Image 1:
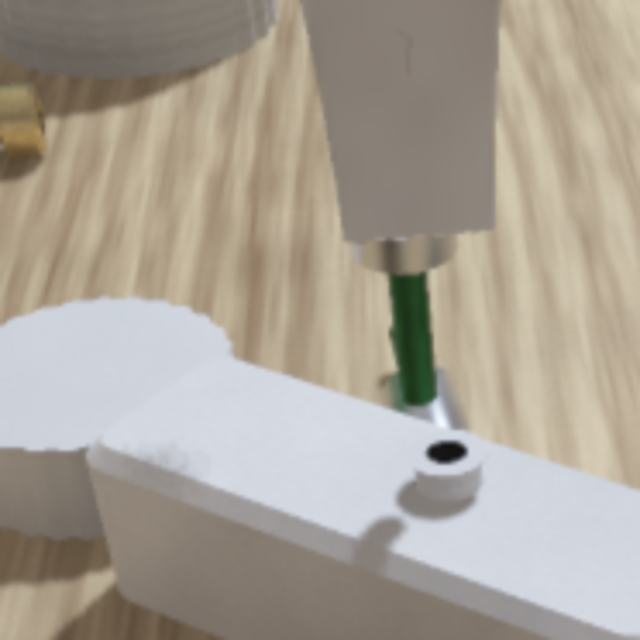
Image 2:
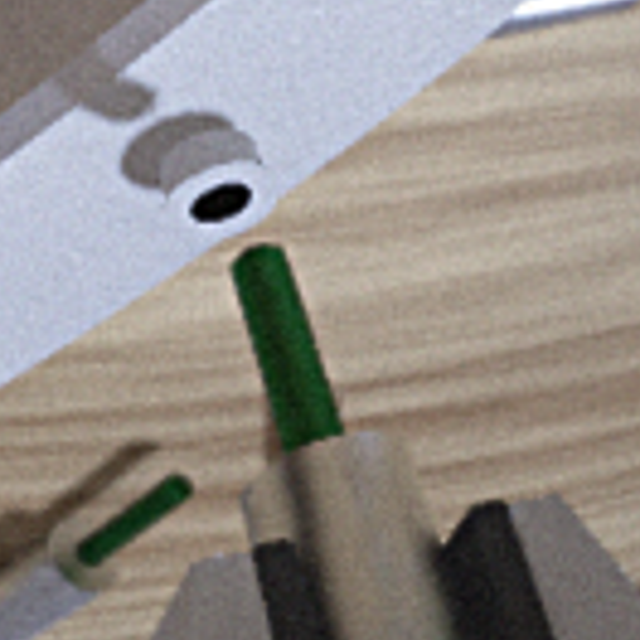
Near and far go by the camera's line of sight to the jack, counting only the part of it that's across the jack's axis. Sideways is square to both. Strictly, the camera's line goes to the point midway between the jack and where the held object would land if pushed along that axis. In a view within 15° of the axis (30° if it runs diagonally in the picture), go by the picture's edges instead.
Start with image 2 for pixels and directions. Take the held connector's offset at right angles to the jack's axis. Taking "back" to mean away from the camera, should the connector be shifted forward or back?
back
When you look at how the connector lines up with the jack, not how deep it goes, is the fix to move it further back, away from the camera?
Yes
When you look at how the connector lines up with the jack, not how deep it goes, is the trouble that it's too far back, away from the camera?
No
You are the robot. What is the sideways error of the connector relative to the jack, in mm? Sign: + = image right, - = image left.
+1 mm
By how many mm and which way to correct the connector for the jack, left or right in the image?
1 mm left
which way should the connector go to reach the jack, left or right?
left
